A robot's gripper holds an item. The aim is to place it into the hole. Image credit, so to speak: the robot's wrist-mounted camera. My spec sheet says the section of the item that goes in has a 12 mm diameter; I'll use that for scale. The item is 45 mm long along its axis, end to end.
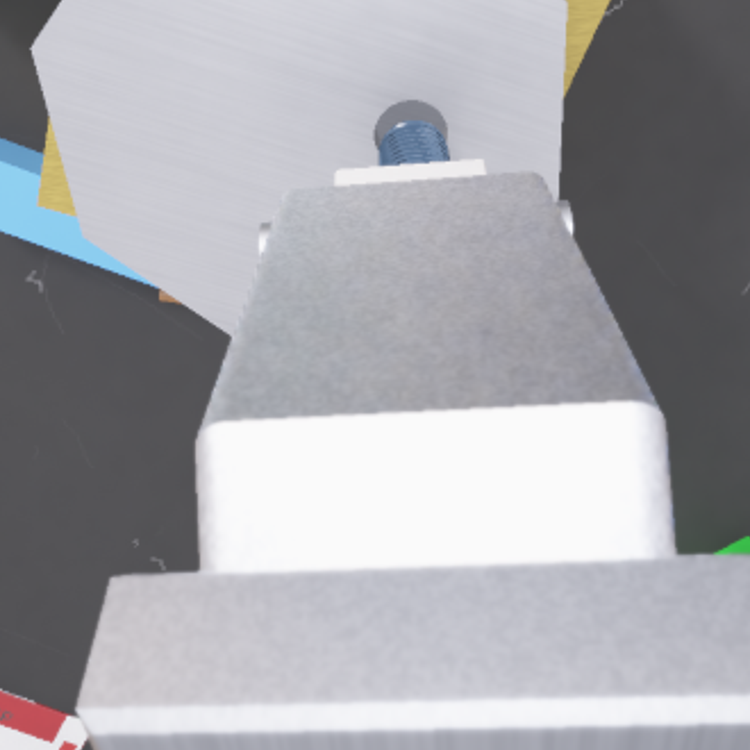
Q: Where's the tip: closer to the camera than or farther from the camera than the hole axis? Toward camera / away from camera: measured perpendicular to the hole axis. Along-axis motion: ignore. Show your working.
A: Tip at (413, 150), hole at (410, 135)
Gap along the axis ≈ 2.1 mm
Pushed straight in, it lands at (412, 145)
Its miss has a component of 10.4 px farther from the camera
Scale that way ≈ 5.38 px/mm
Offset = 10.4 / 5.38 = 1.9 mm
So: farther
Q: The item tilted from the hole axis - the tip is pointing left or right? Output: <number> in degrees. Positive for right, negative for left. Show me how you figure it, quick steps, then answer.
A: Tip at (413, 150)
10 mm back along its center line: (415, 178)
If it were straight, that would be at (414, 177)
The difference has a component of 0.5 px right
At about 6.18 px/mm, that's 0.5 / 6.18 = 0.1 mm
Its rear end leans asin(0.1 / 10) = 1° that way, so its tip points left
So: -1
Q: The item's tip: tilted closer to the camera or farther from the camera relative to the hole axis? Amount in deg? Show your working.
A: If it were straight, the item would be seen about 25° from end-on
It's seen about 27° from end-on
Its rear end leans 27 - 25 = 2° farther from the camera, so its tip points closer to the camera
So: closer, 2 deg
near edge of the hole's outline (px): (409, 100)
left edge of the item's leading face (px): (379, 153)
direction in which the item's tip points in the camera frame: [0.05, -0.61, 0.79]
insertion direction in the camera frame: [0.06, -0.59, 0.80]
